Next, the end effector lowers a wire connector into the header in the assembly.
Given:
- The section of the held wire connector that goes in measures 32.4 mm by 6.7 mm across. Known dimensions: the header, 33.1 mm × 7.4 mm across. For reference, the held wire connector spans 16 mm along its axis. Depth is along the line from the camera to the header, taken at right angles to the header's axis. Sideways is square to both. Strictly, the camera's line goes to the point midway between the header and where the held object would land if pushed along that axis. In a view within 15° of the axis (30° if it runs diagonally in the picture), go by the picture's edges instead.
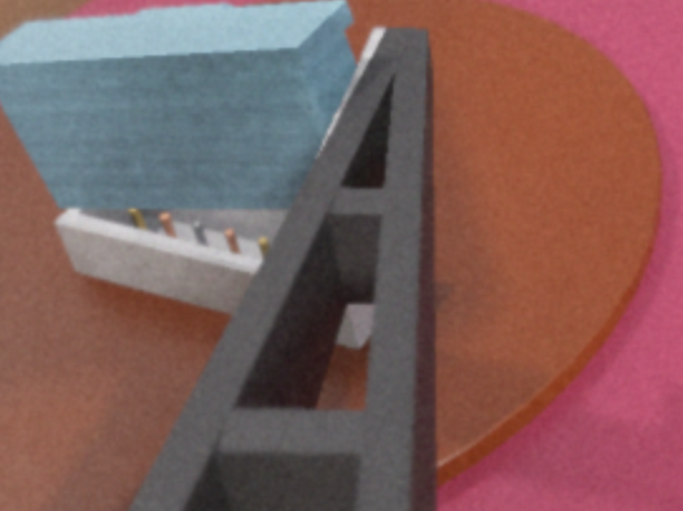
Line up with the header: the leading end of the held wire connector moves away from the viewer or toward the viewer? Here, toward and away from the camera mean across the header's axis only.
Away

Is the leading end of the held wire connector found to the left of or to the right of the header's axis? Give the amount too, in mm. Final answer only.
Right, 1 mm

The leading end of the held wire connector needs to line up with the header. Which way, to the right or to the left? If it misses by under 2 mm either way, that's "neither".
neither

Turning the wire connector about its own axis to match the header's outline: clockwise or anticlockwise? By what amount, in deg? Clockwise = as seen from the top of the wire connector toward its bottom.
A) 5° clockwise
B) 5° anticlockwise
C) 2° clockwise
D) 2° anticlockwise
A

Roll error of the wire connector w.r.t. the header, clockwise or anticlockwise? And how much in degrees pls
Anticlockwise, 5°

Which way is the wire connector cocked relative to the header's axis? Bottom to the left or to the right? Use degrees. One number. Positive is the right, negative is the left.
+7

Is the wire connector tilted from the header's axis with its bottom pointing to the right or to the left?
Right

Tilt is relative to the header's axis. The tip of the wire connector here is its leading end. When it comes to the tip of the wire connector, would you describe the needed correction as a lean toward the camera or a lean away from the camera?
Away

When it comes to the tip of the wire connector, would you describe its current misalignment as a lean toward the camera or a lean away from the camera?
Toward

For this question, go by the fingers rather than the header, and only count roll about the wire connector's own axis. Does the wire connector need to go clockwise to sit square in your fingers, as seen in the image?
No

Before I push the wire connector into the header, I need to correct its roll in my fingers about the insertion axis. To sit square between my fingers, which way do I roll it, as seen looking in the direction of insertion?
Counterclockwise

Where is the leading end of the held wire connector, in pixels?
[223, 187]

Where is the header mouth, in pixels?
[225, 221]

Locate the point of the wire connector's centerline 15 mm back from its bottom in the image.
[154, 43]

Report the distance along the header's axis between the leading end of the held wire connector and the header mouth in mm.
13 mm

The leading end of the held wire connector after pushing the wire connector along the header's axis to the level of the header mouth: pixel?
[257, 295]

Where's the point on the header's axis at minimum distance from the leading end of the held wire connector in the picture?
[192, 118]

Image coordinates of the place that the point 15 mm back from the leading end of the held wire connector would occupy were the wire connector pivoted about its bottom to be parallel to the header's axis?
[179, 45]
